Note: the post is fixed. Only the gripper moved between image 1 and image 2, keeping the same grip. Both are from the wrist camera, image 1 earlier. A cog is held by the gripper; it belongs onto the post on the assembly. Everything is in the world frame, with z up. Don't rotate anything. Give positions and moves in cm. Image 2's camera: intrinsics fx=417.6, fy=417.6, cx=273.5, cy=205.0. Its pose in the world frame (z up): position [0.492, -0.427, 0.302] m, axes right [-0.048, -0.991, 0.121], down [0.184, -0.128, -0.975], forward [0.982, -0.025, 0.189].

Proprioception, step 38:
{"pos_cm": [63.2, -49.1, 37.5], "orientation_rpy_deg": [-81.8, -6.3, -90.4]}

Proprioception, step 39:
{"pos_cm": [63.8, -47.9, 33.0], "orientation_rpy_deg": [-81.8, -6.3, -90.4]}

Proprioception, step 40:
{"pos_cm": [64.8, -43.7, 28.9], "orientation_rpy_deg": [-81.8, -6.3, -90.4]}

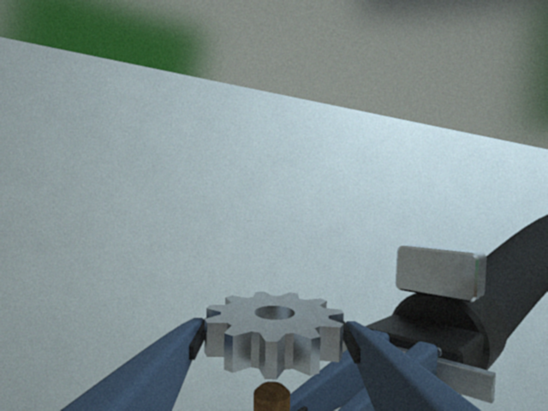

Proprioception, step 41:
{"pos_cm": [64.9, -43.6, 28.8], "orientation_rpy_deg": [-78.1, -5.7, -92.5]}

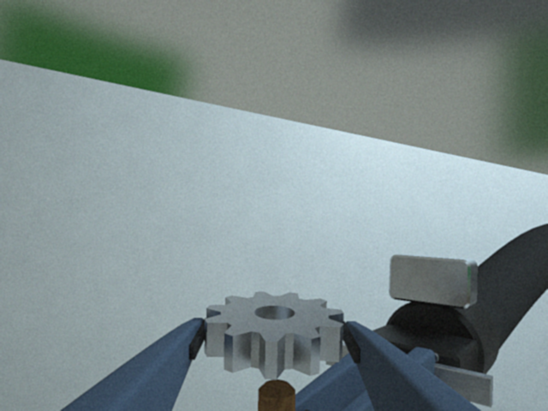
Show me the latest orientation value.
[-78.1, -5.7, -92.5]

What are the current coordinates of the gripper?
[64.9, -43.6, 28.8]

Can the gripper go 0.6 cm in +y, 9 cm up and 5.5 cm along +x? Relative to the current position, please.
[5.5, 0.6, 9.0]

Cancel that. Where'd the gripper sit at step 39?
[63.8, -47.9, 33.0]
